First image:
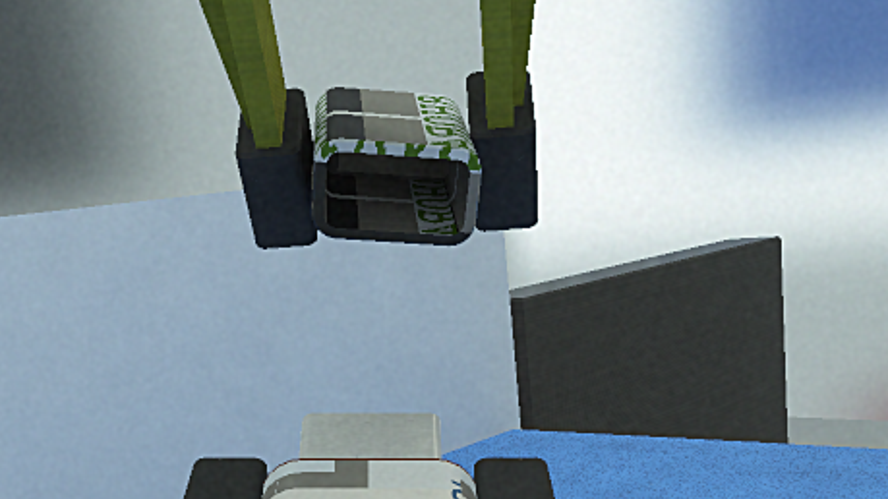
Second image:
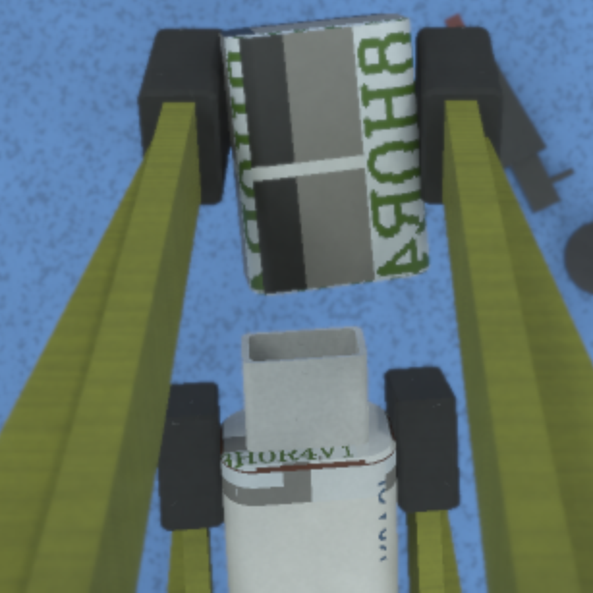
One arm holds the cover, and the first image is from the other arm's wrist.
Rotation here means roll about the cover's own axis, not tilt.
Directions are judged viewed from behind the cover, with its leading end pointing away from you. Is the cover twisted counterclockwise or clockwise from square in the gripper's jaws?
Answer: Counterclockwise

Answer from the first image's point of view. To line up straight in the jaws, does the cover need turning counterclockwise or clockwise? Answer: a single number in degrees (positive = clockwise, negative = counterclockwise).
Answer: -10

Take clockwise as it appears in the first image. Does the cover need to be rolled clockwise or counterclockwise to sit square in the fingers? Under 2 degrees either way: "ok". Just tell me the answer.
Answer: Counterclockwise

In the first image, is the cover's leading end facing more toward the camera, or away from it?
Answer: Toward
